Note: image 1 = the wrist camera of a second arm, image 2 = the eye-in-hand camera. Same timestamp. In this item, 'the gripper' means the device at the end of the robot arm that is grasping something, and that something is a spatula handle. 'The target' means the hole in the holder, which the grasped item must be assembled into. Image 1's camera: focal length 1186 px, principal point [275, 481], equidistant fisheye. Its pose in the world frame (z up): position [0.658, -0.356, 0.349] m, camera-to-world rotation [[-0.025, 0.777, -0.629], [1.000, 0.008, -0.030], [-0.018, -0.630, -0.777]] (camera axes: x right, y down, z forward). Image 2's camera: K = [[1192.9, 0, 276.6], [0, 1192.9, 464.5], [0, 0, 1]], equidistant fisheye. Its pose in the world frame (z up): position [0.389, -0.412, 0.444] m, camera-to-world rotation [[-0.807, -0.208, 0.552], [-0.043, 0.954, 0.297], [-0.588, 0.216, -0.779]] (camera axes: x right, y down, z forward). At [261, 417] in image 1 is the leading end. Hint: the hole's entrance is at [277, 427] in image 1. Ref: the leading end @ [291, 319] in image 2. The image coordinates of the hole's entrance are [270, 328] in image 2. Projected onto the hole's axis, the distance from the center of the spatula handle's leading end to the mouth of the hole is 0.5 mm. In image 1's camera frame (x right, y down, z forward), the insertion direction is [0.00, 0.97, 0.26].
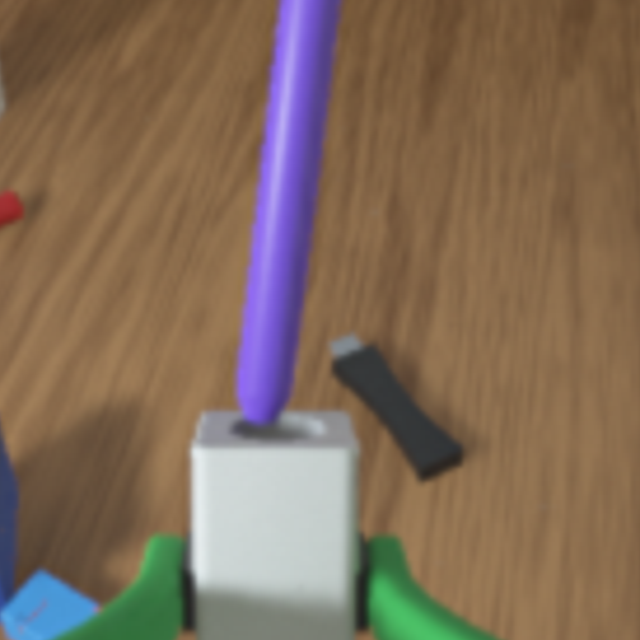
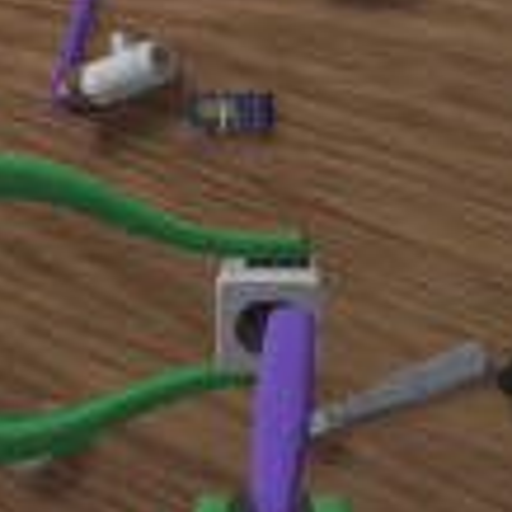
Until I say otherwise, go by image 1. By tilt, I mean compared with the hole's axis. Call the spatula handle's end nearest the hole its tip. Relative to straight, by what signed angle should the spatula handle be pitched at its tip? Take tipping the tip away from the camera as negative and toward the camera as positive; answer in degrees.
+2°
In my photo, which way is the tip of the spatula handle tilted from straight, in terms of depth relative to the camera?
Away from the camera
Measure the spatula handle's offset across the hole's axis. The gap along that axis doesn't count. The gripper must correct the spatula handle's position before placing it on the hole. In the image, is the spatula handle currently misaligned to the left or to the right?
To the left
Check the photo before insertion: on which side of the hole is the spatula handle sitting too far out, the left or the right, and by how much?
The left, 2 mm
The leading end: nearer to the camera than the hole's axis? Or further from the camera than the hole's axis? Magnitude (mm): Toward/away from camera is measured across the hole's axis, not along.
5 mm further
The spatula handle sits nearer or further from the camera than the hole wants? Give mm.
Further, 5 mm.
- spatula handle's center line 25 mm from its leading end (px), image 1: [281, 244]
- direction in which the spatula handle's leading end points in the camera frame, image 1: [-0.12, 0.95, 0.29]
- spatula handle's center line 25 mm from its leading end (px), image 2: [288, 353]
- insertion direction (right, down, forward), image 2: [0.00, -0.30, 0.95]
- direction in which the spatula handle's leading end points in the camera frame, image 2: [0.04, -0.40, 0.91]
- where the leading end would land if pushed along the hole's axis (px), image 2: [291, 319]
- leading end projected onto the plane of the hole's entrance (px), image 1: [261, 420]
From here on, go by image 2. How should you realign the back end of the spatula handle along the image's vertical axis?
Tilt it up
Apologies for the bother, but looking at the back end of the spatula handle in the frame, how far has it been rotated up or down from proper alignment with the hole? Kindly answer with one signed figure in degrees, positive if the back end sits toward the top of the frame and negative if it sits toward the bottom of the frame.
-7°
